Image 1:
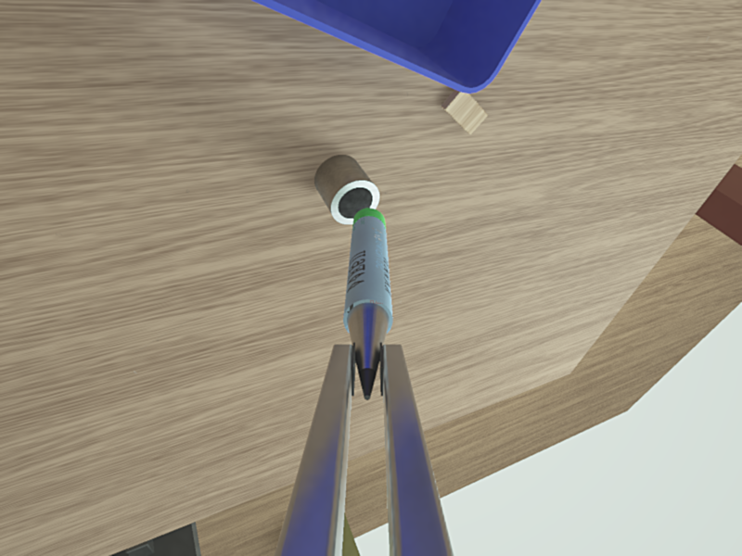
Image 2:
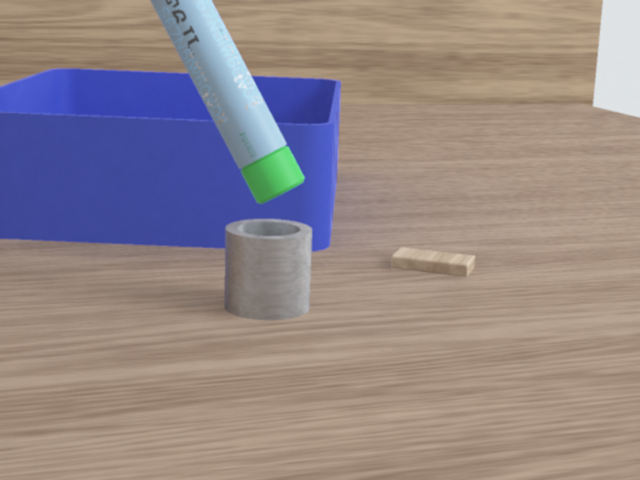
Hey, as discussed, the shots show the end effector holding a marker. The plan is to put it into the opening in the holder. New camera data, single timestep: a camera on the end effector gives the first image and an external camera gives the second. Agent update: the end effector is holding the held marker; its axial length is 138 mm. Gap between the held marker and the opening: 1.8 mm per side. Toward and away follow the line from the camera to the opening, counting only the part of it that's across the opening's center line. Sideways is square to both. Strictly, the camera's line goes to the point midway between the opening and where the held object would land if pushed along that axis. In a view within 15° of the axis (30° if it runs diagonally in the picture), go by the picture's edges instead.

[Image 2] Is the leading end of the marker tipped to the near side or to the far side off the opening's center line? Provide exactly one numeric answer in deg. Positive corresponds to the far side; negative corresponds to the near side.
-10
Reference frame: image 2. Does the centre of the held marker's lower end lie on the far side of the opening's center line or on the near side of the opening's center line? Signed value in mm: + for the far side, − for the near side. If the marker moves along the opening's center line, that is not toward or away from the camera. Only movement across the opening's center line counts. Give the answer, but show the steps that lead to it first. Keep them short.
Image 2: leading end at (282, 192), opening at (268, 228)
Image 1: leading end at (369, 222), opening at (355, 203)
Let g be the gap along the axis, d the offset away from image 2's camera, and s the offset to the right in image 2
s ≈ 4.2 mm
In image 2 it looks 12.2 mm out along the axis: 0.97 g + 0.23 d = 12.2
In image 1 it looks 0.1 mm across the axis (right is positive): 0.76 d + 0.65 s = 0.1
Solving: g = 13.4 mm, d = -3.5 mm
=> -3.5
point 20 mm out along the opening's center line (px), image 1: (370, 224)
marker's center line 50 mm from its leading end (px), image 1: (368, 262)
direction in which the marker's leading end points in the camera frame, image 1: [0.00, -0.47, 0.88]
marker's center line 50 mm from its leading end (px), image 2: (212, 60)
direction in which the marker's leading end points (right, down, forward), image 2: [0.46, 0.88, 0.09]
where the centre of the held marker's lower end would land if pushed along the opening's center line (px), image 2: (281, 231)
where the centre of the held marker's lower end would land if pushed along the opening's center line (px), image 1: (359, 208)
